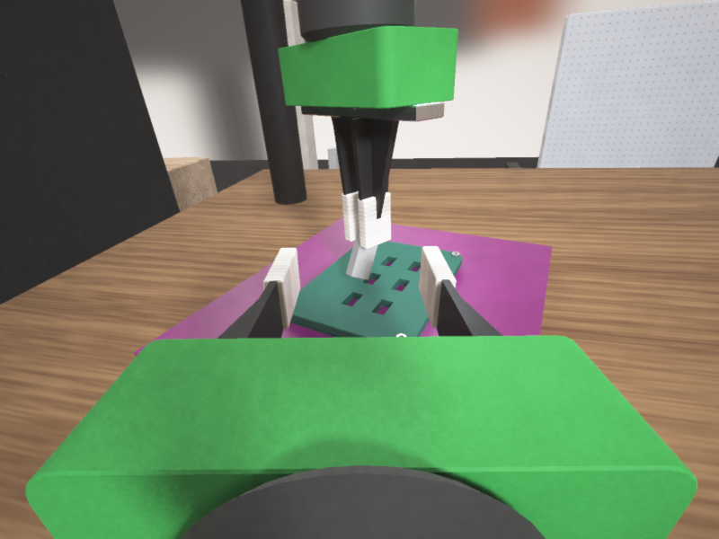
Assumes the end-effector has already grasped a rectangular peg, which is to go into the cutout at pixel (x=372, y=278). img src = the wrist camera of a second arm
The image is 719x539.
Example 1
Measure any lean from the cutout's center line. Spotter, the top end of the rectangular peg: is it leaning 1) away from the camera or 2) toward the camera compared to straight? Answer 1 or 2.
1
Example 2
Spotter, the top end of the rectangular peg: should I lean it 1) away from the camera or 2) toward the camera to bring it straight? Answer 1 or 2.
2
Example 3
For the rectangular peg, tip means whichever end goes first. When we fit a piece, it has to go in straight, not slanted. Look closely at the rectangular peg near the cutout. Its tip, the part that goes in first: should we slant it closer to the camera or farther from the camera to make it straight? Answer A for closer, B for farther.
B
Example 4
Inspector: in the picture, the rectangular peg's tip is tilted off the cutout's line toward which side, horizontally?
Left
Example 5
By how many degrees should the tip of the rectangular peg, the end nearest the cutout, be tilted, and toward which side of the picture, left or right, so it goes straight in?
19° to the right
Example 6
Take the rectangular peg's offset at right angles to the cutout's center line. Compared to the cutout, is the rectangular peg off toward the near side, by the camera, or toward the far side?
Toward the near side, 6.4 mm.
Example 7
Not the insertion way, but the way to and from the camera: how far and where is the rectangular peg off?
6.4 mm too close to the camera
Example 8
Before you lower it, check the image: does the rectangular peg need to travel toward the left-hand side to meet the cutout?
No
